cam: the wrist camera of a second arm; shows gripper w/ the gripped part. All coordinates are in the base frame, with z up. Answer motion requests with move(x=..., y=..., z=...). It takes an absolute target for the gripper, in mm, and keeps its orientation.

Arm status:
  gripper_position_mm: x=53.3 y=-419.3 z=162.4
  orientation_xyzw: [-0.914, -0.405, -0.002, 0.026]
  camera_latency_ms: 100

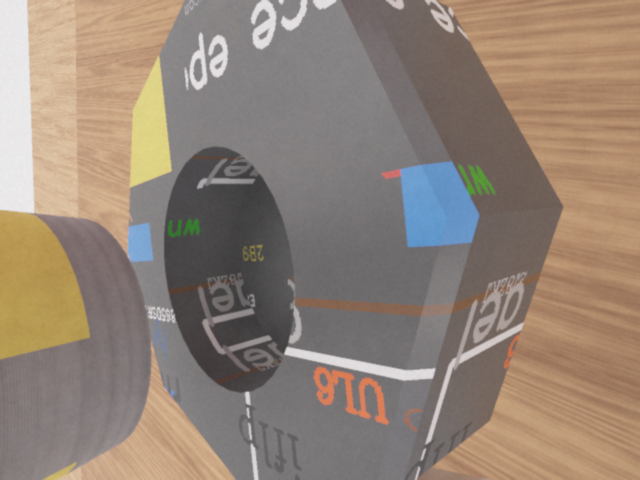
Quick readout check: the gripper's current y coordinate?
-419.3 mm
